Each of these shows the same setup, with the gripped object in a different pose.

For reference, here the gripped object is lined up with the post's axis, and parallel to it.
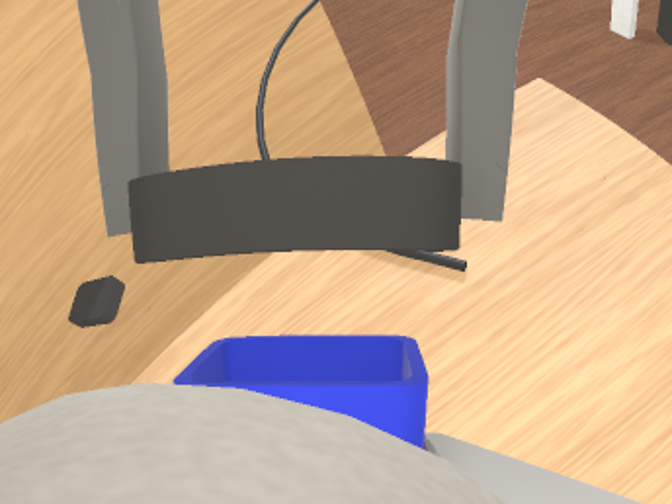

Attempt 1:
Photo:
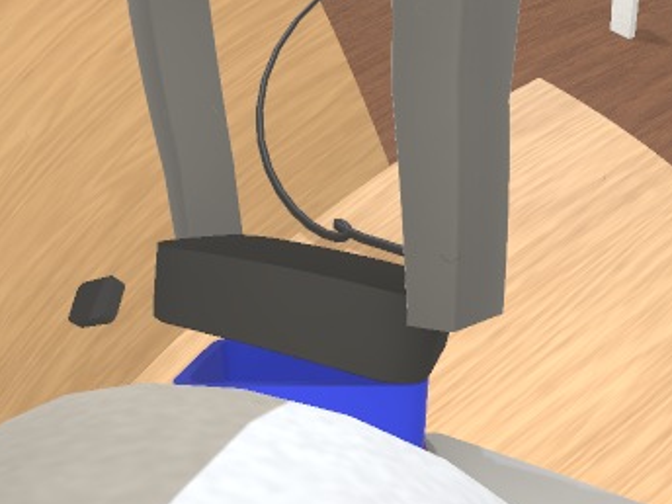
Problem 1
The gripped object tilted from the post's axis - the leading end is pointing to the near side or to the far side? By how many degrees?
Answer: Far side, 2°
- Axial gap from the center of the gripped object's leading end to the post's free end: 5 mm

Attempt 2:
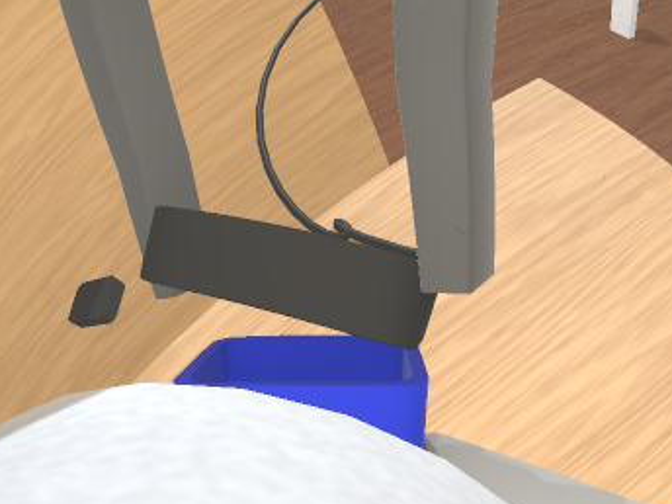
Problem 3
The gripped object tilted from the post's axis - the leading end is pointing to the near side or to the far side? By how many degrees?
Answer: Near side, 7°
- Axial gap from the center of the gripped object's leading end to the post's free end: 8 mm

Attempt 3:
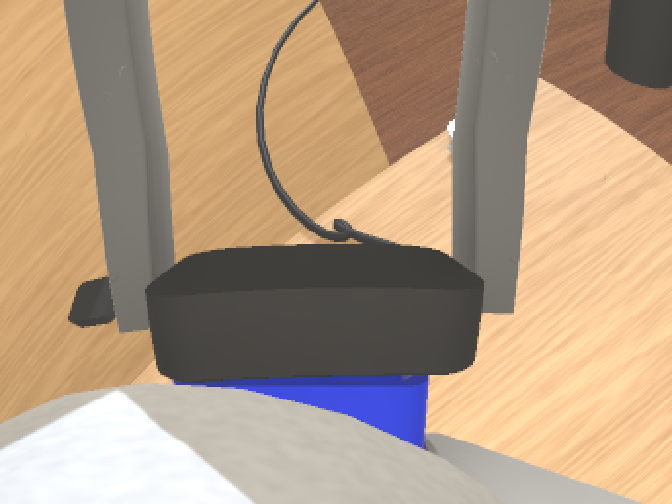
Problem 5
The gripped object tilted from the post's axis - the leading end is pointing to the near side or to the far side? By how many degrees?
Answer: Far side, 5°
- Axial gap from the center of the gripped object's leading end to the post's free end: 5 mm

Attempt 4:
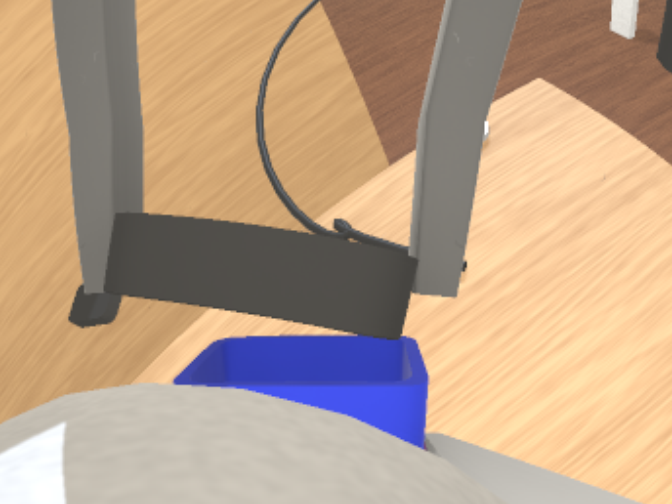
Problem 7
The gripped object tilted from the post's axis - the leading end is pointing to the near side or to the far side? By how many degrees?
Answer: Near side, 7°
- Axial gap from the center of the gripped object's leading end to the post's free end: 9 mm

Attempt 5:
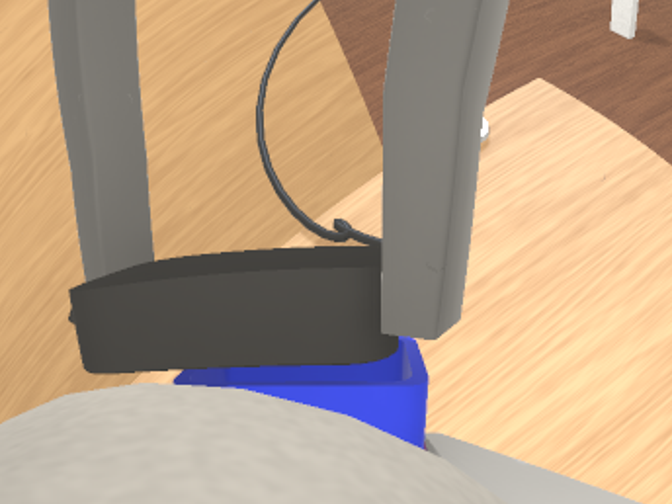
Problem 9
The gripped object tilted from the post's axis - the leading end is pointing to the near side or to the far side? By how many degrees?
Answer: 0°
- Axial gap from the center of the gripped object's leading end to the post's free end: 6 mm
